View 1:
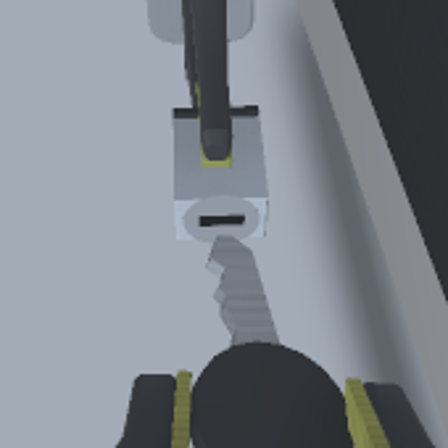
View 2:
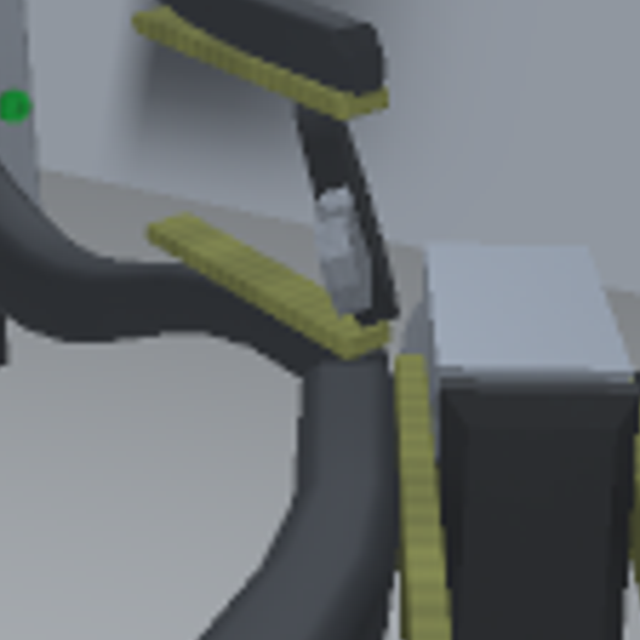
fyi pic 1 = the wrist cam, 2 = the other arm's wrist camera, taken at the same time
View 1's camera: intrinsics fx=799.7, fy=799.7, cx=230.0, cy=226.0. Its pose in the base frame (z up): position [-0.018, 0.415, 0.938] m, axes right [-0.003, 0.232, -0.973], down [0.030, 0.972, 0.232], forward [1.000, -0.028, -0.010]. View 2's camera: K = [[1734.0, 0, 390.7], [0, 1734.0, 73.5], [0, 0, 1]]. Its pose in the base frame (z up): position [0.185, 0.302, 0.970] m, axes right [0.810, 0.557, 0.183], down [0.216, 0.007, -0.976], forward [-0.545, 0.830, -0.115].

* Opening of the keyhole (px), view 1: (221, 220)
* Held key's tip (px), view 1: (222, 240)
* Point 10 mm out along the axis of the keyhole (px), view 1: (224, 264)
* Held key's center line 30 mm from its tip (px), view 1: (268, 410)
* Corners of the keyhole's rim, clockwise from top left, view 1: (198, 216), (244, 214), (244, 224), (198, 226)
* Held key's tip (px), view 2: (339, 272)
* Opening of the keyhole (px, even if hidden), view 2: (499, 354)
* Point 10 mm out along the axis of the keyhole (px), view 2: (489, 300)
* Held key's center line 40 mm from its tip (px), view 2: (348, 192)
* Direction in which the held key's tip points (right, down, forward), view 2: [0.01, 0.09, -1.00]
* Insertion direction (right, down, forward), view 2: [0.02, 0.25, -0.97]
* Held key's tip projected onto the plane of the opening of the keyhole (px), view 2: (337, 341)
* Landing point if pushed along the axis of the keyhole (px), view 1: (218, 178)
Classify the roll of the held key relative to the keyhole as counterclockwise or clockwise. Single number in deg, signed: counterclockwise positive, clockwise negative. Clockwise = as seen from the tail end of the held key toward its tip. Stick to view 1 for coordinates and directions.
-18
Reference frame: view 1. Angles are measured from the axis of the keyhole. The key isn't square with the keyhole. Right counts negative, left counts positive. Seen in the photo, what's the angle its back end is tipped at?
-10°
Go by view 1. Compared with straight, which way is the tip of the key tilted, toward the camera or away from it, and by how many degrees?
Toward the camera, 2°
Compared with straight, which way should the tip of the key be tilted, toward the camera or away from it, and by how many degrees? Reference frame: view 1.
Away from the camera, 2°
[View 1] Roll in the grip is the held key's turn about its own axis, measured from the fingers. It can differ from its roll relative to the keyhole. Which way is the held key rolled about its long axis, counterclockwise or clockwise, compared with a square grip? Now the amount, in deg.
Clockwise, 16°
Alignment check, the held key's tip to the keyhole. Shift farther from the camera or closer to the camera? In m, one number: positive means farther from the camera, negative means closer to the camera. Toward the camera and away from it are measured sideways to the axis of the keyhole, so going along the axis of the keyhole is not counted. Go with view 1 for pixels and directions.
0.0116
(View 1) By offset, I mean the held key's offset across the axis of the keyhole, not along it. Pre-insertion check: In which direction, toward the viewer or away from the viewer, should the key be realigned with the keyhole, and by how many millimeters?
Away from the viewer, 11.6 mm
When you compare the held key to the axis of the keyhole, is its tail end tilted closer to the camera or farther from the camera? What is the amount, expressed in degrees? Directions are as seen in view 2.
Farther, 10°
